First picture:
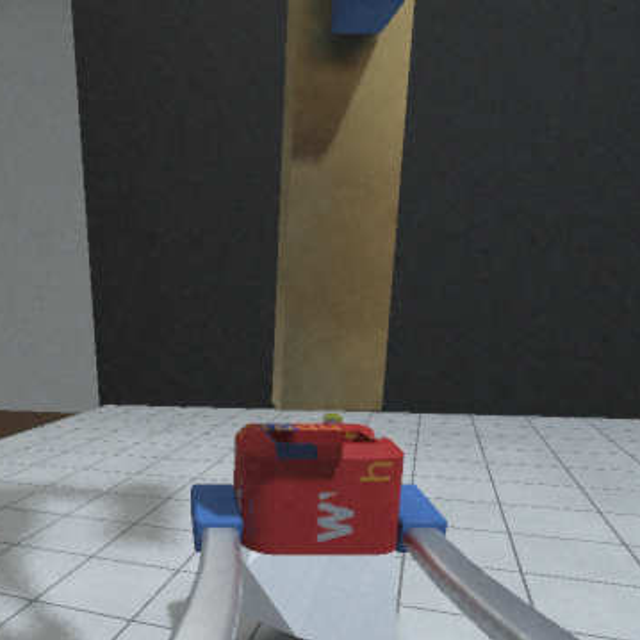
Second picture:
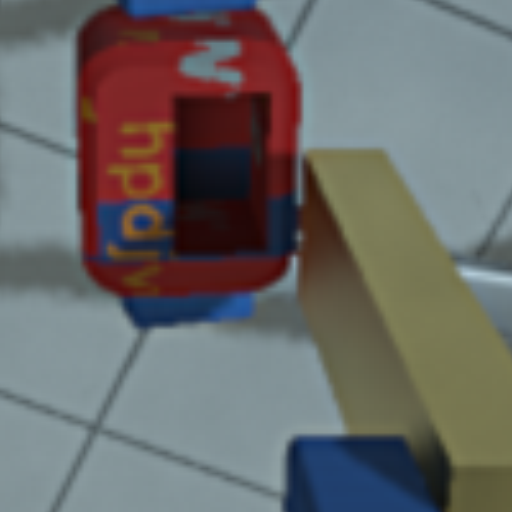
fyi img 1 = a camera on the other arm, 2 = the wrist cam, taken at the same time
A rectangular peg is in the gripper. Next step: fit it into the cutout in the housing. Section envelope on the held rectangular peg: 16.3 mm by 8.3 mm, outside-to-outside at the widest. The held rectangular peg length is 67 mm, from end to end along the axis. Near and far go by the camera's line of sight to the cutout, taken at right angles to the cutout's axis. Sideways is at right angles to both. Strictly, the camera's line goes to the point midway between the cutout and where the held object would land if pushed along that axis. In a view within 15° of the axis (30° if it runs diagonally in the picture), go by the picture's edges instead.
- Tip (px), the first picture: (324, 406)
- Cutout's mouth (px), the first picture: (319, 436)
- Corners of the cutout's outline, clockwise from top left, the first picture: (266, 430), (358, 430), (378, 442), (276, 442)
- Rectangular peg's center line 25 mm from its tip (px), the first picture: (333, 253)
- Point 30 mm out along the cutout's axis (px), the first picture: (329, 275)
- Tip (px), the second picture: (339, 222)
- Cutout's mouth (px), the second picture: (220, 176)
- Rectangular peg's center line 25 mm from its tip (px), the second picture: (384, 318)
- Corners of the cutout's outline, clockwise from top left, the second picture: (171, 95), (270, 92), (268, 253), (172, 256)
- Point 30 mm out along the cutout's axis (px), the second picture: (253, 281)
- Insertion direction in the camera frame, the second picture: [-0.01, -0.37, 0.93]
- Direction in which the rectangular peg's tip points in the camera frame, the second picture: [-0.01, -0.37, 0.93]
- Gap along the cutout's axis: 0.008 m
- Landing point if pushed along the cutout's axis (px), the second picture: (327, 197)
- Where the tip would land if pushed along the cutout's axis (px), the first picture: (321, 451)

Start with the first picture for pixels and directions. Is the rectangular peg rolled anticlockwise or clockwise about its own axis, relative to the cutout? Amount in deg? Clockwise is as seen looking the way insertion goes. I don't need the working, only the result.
2 degrees clockwise

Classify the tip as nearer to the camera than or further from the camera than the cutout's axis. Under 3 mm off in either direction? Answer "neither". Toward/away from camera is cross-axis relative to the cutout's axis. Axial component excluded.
Nearer

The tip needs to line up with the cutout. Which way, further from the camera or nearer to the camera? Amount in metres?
0.012 m further
